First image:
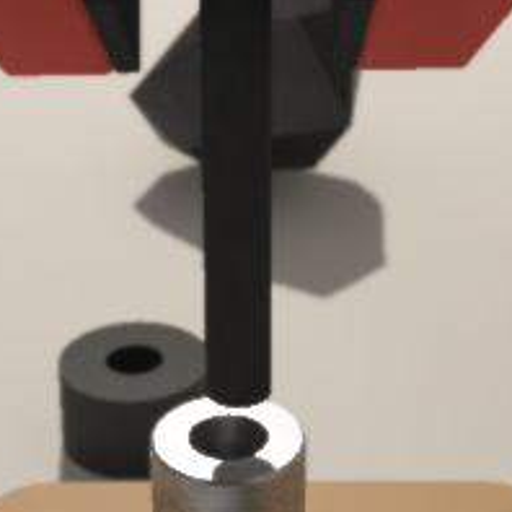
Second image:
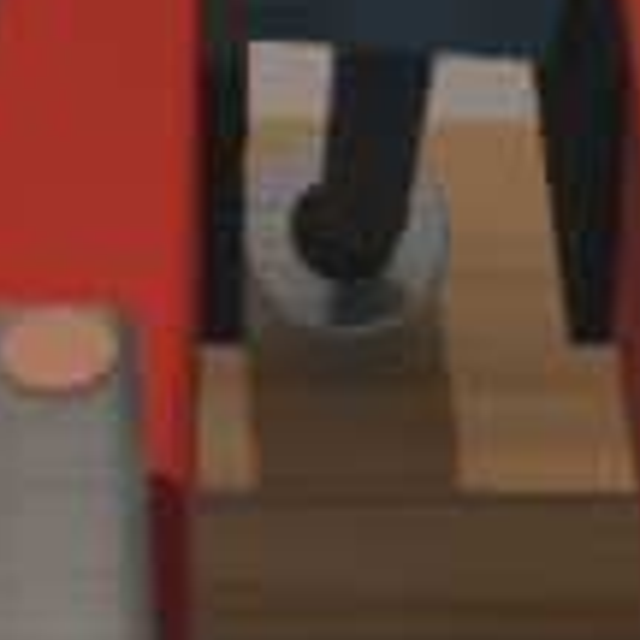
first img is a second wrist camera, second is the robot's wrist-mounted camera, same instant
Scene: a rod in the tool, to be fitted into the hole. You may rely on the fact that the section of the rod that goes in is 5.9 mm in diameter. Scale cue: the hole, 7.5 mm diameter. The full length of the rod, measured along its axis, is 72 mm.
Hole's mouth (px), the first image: (228, 436)
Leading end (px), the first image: (238, 390)
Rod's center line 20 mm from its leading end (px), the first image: (236, 185)
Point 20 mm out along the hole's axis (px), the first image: (225, 237)
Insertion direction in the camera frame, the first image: [0.00, 0.94, 0.34]
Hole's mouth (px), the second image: (344, 228)
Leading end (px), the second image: (363, 213)
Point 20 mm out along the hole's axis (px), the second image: (357, 124)
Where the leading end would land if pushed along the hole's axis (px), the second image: (360, 238)
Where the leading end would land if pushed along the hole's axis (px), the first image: (239, 440)
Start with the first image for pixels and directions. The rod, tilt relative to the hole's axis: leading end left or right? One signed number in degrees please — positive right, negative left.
0
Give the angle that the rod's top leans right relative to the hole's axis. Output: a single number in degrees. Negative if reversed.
0
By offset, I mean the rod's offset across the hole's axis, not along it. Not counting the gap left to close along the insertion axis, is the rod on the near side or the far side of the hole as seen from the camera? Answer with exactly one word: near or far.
near
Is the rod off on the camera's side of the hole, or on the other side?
the camera's side
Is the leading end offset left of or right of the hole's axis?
Right
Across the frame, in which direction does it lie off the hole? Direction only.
right
